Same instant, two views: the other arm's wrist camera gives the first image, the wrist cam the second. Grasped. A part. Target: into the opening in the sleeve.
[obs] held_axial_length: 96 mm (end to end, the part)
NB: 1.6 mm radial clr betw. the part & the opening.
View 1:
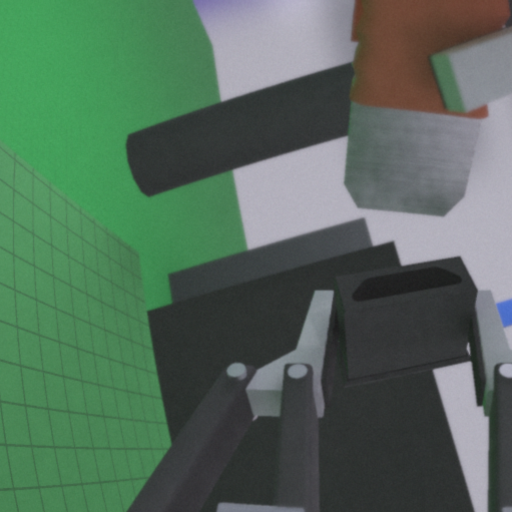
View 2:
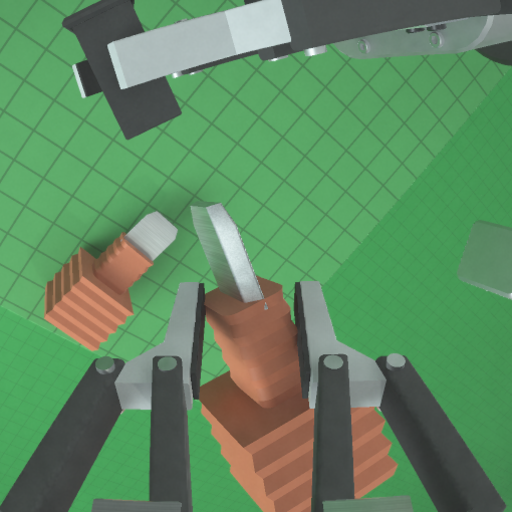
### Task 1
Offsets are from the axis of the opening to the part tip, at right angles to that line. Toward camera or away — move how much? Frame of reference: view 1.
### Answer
3.4 mm away from the camera.
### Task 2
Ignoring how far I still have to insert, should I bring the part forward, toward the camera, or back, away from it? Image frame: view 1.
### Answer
I should bring it back.
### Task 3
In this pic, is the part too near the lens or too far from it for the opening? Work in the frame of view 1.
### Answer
Too near
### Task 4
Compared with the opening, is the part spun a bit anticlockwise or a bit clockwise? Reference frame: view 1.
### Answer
clockwise
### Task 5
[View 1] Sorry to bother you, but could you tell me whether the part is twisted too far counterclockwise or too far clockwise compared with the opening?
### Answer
Clockwise
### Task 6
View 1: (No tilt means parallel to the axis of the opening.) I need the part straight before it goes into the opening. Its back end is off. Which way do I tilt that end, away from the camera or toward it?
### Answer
Toward the camera.
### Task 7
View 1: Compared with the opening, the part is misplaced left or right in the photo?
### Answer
Left
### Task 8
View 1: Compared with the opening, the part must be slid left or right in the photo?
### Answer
Right
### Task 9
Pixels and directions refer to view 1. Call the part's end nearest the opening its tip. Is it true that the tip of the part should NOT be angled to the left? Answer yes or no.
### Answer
yes
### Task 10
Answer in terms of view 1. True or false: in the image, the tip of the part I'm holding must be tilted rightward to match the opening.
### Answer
True
